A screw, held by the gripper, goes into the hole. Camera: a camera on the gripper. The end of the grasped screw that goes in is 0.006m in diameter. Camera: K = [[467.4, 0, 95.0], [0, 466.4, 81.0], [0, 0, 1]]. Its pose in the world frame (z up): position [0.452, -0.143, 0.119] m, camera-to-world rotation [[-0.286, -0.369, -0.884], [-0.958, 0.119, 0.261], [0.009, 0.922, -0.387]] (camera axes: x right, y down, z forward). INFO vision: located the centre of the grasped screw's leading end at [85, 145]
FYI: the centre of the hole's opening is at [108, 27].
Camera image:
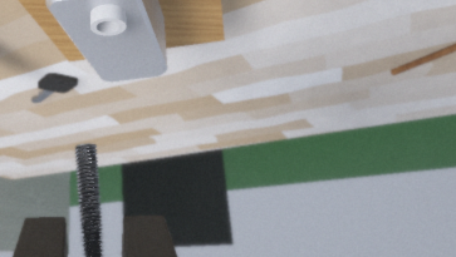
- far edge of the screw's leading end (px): [85, 148]
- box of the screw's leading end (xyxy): [74, 143, 96, 148]
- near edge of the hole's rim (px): [108, 21]
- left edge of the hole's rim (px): [96, 27]
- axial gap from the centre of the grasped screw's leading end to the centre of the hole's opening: 0.0359 m
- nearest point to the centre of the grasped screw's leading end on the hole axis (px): [111, 146]
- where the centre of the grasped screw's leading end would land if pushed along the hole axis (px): [85, 25]
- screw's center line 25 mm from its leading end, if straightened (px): [85, 247]
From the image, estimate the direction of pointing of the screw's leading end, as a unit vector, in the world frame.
[0.04, 0.06, -1.00]
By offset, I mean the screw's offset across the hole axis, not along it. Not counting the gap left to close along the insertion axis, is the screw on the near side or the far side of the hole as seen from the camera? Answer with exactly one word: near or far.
near
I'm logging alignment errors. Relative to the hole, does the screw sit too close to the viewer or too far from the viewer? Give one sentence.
It sits too close to the viewer.
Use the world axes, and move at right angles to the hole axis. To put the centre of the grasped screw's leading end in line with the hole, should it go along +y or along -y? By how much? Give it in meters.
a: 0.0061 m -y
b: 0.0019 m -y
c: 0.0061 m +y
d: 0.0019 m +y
a
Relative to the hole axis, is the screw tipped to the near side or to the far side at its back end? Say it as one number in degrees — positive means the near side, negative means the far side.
-1
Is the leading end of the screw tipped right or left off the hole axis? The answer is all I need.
left
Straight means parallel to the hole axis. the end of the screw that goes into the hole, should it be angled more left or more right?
right
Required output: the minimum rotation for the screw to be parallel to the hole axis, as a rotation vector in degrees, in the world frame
[-3, 2, 0]
